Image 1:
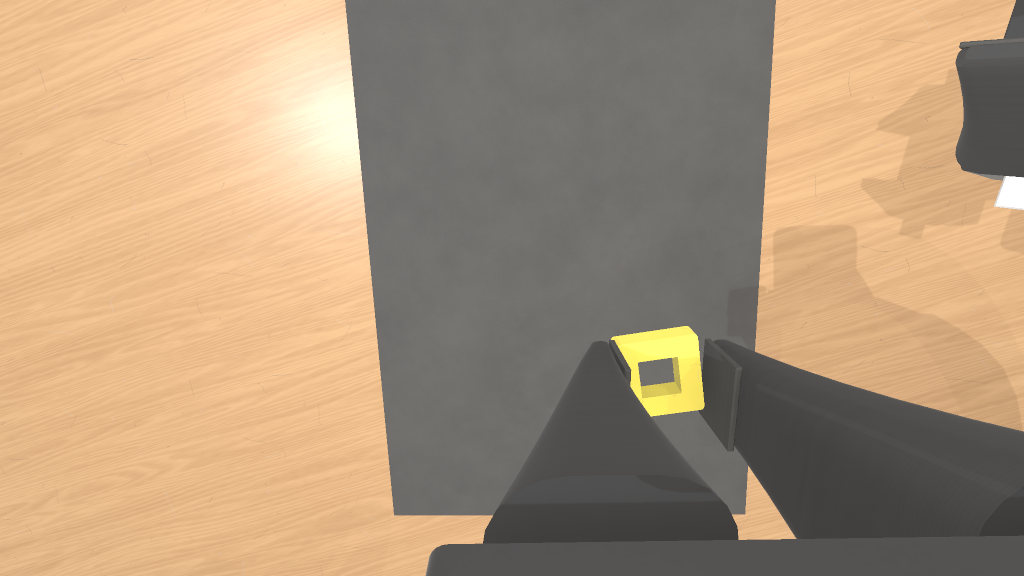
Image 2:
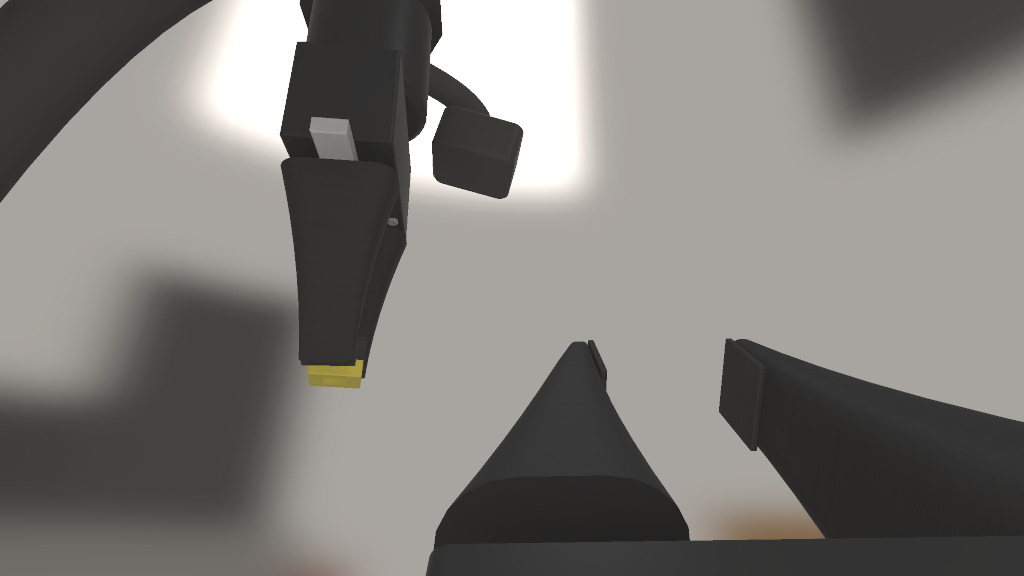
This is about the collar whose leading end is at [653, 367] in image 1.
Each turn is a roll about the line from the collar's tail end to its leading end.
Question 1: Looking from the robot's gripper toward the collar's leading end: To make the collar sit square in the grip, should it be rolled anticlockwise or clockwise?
clockwise
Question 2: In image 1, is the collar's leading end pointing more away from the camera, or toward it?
away
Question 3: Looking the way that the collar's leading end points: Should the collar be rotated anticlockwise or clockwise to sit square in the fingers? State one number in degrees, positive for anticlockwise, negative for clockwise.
-9
